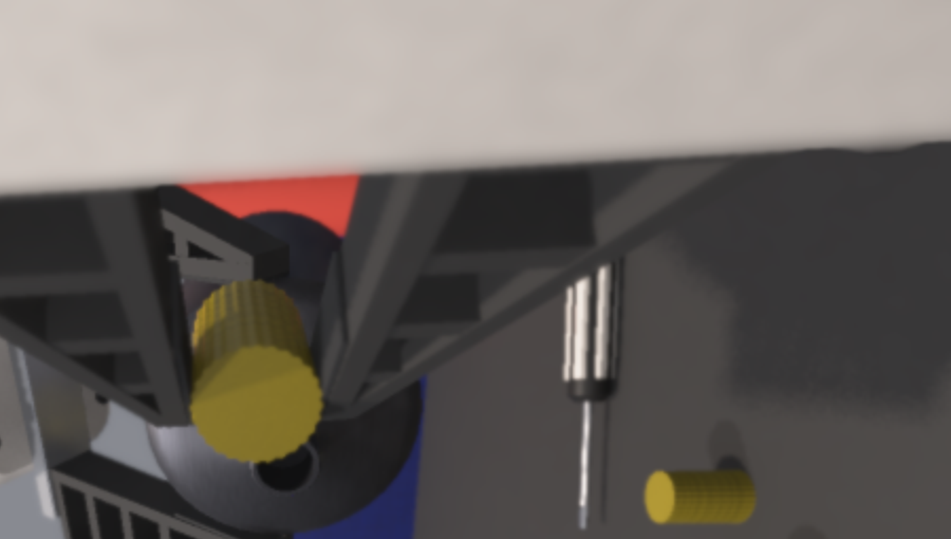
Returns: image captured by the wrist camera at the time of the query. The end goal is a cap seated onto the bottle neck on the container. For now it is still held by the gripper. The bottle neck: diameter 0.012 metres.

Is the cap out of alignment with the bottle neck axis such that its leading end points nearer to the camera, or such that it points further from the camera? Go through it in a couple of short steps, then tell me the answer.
Leading end at (248, 333)
20 mm back along its center line: (254, 392)
If it were straight, that would be at (247, 379)
The difference has a component of 14.1 px further from the camera
At about 7.23 px/mm, that's 14.1 / 7.23 = 2.0 mm
Its rear end leans asin(2.0 / 20) = 6° that way, so its leading end points nearer to the camera
Answer: Nearer

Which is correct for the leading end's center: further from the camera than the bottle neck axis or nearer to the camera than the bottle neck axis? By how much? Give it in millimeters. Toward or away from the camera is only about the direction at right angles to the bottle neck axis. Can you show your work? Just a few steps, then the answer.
Leading end at (248, 333), bottle neck at (285, 466)
Gap along the axis ≈ 1.0 mm
Pushed straight on, it lands at (248, 331)
Its miss has a component of 137.0 px nearer to the camera
Scale that way ≈ 5.72 px/mm
Offset = 137.0 / 5.72 = 24.0 mm
Answer: Nearer, 24.0 mm
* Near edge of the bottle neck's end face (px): (284, 434)
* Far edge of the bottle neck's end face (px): (286, 496)
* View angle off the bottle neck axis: 27°
